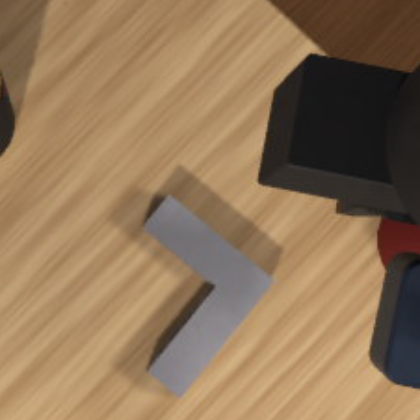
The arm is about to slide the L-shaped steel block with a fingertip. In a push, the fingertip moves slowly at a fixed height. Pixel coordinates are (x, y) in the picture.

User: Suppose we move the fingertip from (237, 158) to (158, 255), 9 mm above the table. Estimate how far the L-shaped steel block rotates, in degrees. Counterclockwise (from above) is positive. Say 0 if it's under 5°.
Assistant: 30
